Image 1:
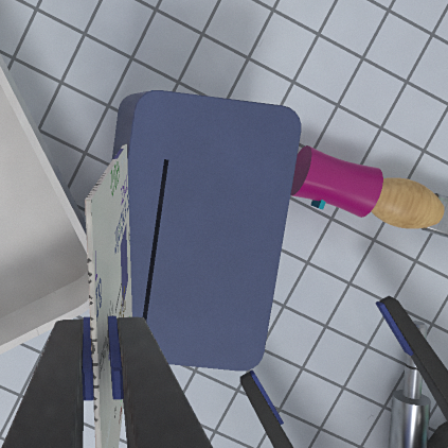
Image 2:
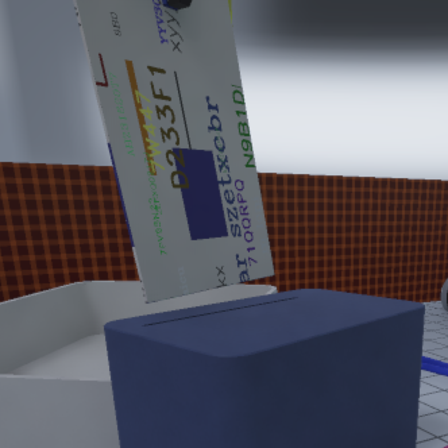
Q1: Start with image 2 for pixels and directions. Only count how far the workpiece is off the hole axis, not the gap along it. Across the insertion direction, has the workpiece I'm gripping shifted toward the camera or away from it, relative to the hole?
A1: It has shifted away from the camera.

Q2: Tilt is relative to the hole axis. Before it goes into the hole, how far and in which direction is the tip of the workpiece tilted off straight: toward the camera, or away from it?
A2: 5° toward the camera

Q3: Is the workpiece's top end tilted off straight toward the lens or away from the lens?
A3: Away from the lens, 5 degrees.

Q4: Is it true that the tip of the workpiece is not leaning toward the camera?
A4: No

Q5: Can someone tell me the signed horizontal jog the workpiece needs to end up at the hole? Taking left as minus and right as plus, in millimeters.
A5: +3 mm

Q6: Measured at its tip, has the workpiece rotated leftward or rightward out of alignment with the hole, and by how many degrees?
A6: Rightward, 8°

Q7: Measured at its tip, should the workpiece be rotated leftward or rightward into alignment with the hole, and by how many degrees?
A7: Leftward, 8°
